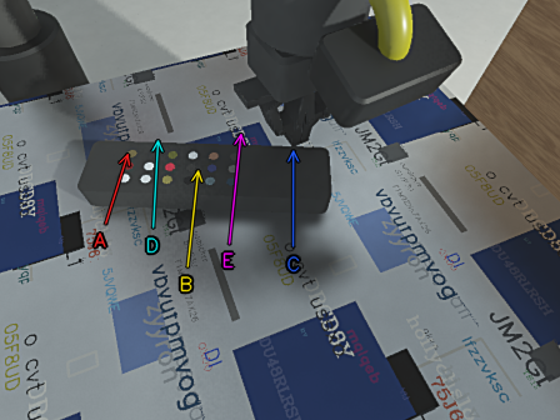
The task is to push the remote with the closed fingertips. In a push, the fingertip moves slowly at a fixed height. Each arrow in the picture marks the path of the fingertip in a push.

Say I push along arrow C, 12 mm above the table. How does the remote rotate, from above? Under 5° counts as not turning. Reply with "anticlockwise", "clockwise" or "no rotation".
anticlockwise
